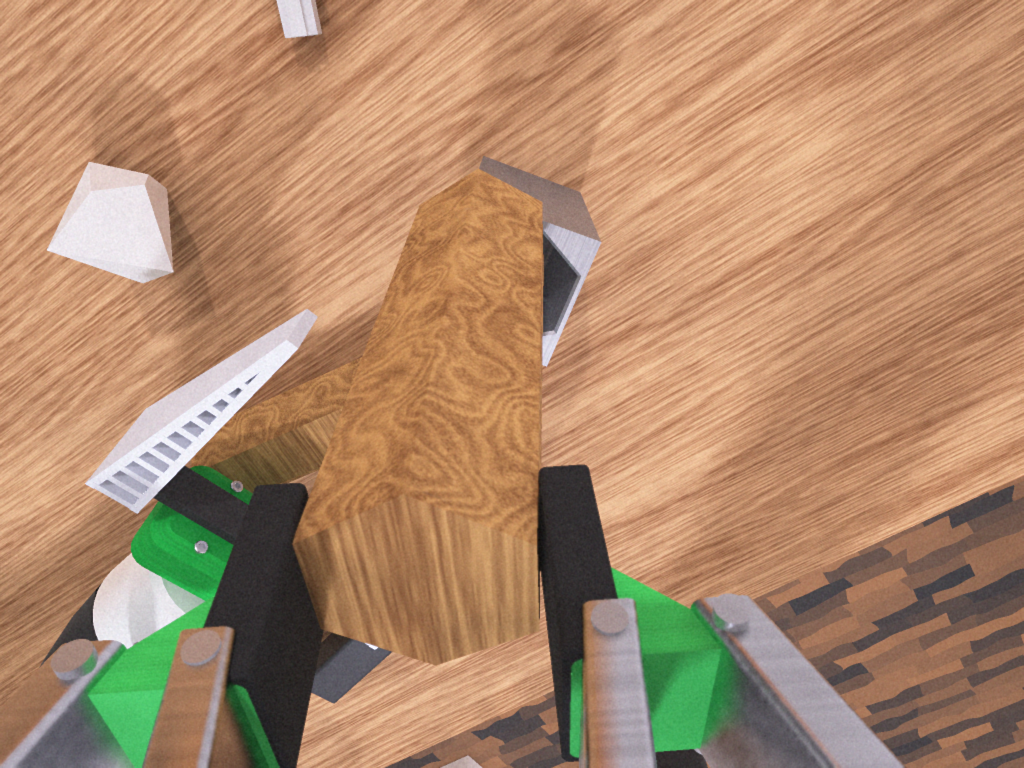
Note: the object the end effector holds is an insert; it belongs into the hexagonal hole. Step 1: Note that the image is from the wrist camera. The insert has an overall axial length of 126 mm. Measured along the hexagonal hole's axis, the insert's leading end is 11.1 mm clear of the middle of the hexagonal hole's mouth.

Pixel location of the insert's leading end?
(483, 236)
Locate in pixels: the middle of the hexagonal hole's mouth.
(514, 287)
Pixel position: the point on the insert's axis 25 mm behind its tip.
(476, 276)
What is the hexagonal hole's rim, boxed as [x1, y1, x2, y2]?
[454, 229, 574, 340]
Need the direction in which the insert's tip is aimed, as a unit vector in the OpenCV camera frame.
[0.04, -0.59, 0.80]
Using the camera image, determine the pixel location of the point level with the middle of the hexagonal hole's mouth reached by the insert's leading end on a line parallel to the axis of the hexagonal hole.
(483, 226)
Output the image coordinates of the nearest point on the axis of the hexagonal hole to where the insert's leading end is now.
(515, 299)
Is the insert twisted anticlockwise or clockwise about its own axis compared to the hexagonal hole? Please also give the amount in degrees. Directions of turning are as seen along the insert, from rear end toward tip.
22.5° anticlockwise
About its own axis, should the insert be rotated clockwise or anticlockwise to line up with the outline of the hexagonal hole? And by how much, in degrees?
22.5° clockwise
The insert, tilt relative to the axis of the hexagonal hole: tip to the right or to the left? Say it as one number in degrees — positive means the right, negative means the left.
2.9
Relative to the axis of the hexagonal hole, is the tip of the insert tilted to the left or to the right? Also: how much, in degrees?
2.9° right
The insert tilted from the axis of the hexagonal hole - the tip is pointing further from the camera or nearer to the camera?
Nearer
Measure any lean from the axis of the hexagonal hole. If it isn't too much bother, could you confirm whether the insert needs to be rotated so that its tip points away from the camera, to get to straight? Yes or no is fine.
Yes
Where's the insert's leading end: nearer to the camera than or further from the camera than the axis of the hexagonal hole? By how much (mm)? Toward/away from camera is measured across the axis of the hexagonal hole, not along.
20 mm nearer
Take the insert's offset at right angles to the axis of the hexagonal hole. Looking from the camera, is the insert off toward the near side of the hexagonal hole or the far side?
Near side
